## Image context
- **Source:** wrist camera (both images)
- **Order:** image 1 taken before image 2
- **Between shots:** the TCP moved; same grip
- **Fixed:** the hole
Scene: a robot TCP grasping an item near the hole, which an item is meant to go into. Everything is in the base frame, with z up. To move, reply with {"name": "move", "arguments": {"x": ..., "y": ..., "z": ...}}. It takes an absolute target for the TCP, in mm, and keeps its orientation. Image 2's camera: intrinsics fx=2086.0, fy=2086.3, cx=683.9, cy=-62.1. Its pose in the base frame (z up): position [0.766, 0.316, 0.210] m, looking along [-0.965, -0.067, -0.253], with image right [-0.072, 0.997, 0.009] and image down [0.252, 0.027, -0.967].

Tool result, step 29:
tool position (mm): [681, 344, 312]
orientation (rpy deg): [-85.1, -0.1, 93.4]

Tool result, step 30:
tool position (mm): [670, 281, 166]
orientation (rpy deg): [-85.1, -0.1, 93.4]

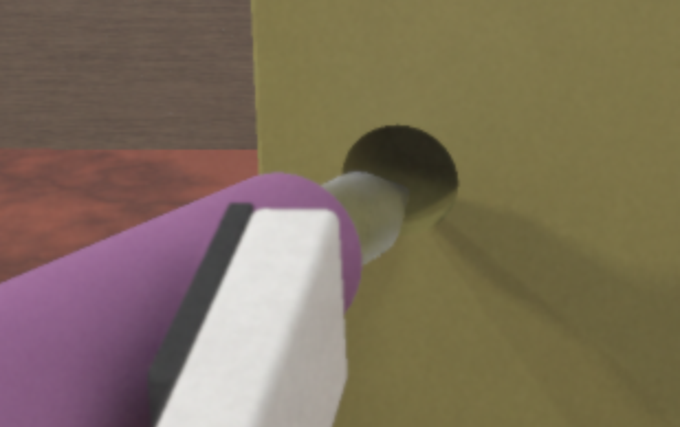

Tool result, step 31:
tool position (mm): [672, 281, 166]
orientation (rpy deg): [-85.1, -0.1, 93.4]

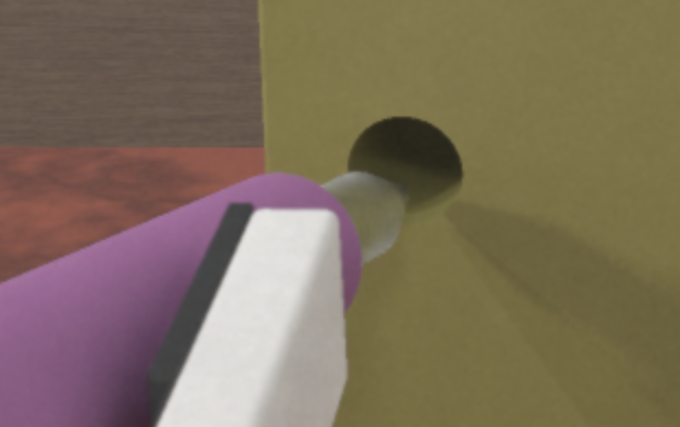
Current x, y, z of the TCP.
[672, 281, 166]
